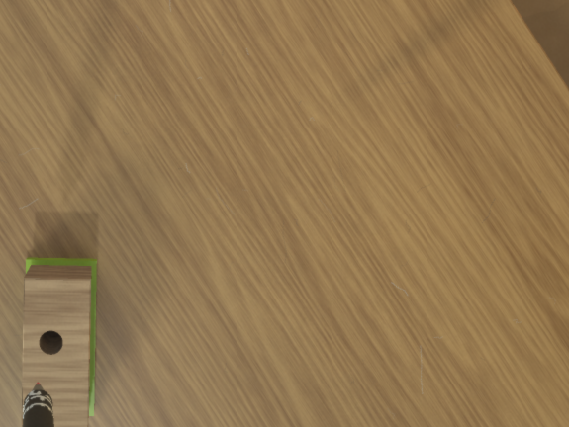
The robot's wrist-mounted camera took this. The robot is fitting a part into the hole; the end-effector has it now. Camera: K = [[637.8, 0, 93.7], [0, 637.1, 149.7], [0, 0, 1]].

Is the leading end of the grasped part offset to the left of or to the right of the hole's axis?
left

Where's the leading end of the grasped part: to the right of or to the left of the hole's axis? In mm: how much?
left, 1.2 mm

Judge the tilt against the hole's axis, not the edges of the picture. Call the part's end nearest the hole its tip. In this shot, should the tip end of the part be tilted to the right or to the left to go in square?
It should be tilted to the right.

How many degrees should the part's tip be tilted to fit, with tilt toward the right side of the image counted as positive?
5°

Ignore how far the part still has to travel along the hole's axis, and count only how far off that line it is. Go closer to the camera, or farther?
Closer.

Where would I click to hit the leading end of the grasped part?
(37, 383)

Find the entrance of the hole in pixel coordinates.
(51, 342)

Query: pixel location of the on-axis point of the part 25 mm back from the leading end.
(38, 416)

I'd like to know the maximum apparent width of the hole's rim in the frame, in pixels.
24 px

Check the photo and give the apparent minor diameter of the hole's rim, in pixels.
24 px

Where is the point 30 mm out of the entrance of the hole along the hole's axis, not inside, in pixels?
(44, 370)

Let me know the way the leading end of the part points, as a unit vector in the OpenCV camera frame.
[-0.09, 0.00, 1.00]

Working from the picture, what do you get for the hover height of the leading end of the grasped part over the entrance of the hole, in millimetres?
39.6 mm

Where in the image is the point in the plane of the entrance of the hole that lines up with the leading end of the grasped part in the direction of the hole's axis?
(47, 345)
